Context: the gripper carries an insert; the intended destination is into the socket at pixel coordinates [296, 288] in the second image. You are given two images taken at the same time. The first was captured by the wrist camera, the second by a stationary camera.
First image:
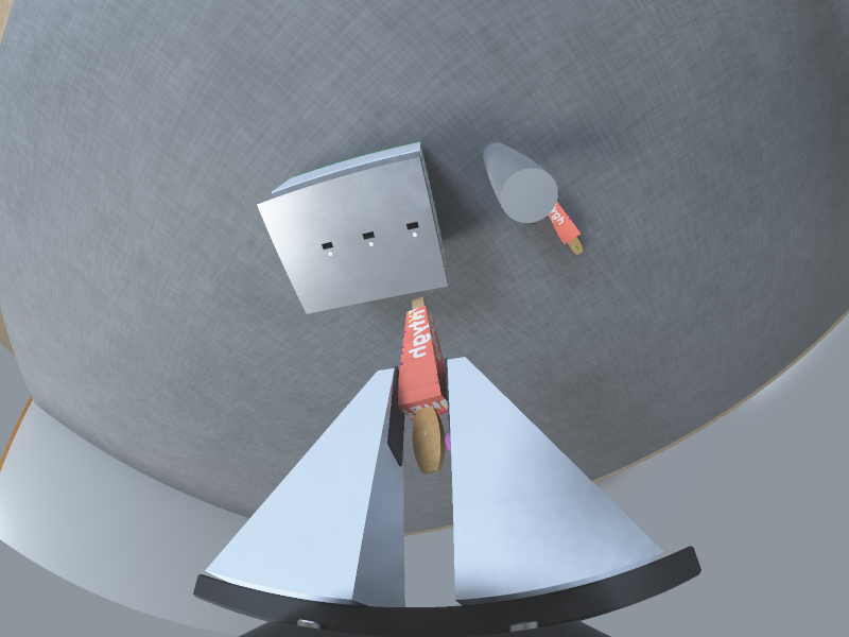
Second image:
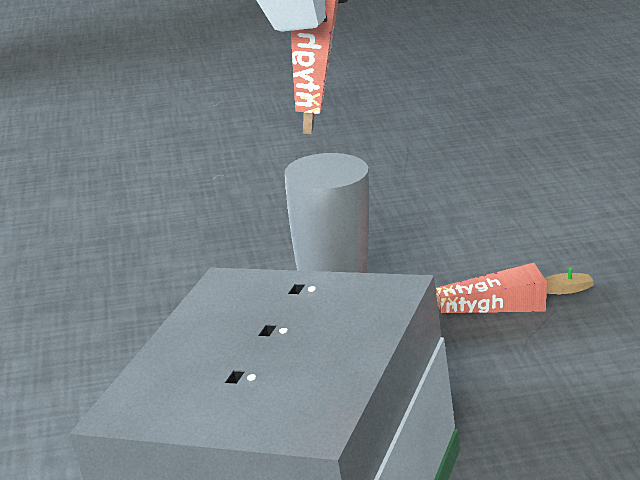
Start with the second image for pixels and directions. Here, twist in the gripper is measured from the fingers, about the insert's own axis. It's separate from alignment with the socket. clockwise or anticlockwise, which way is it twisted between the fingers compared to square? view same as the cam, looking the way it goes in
anticlockwise
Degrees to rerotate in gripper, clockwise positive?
+13°
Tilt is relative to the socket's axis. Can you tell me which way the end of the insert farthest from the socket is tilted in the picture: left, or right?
Right
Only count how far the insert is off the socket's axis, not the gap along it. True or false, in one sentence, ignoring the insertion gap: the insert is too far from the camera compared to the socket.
False, it is not too far from the camera.
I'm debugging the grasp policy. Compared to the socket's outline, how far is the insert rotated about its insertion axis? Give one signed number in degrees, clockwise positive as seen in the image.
-13°
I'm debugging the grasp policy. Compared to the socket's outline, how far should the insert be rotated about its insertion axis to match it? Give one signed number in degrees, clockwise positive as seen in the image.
13°
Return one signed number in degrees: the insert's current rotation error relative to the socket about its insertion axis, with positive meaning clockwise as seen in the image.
-13
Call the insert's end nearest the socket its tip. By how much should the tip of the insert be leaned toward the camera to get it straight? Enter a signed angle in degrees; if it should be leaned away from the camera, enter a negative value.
5°
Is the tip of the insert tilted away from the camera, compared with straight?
Yes
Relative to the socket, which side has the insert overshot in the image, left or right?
Right
